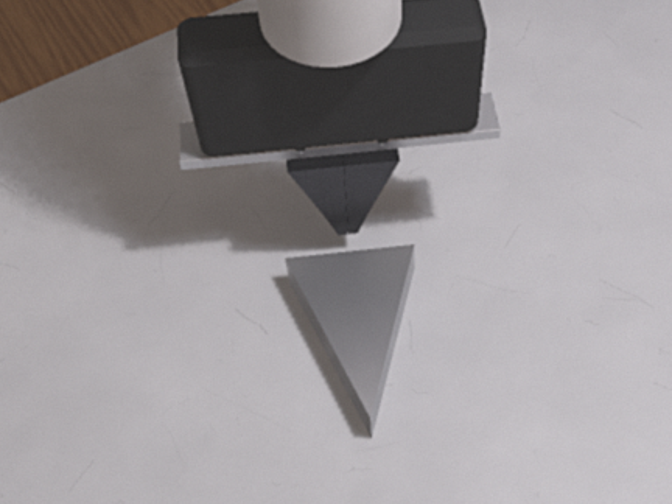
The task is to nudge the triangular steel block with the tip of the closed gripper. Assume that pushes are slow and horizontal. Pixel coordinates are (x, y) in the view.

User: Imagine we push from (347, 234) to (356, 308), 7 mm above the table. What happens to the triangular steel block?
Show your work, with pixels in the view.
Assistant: In the view, it goes mostly down.
The center of mass is at (357, 315).
The push's line passes through the center of mass.
Pushing down, through the center of mass, slides it with almost no turn.
Answer: It slides along with almost no turn.
